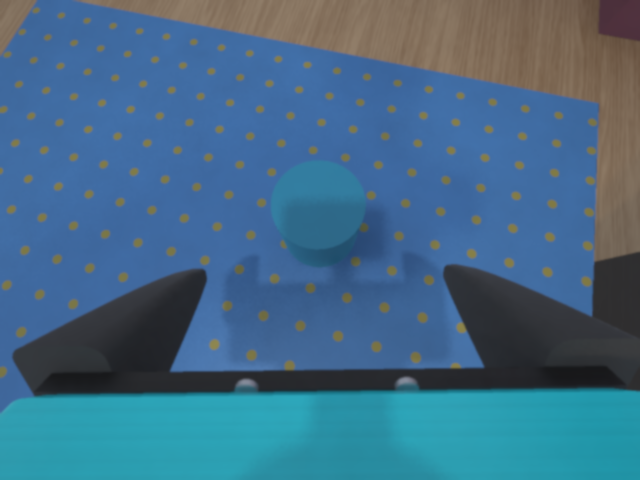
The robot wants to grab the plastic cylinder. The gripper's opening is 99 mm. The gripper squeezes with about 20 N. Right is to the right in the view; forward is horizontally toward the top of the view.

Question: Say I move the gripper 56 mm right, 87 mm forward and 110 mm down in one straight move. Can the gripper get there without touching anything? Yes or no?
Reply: No

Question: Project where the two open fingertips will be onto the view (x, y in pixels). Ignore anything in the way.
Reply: (332, 190) and (450, 188)

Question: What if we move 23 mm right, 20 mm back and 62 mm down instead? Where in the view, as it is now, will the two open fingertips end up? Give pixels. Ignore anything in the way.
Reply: (280, 323) and (446, 321)

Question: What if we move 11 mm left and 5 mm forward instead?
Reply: (181, 262) and (414, 258)

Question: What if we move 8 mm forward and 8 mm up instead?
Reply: (200, 251) and (449, 246)

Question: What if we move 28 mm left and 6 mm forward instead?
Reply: (142, 261) and (375, 257)

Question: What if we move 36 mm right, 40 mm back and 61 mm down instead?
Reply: (301, 359) and (474, 357)

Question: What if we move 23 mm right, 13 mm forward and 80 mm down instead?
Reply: (286, 273) and (431, 270)

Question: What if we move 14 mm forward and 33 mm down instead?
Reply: (232, 257) and (417, 254)

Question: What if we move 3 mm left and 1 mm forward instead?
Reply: (200, 271) and (436, 267)
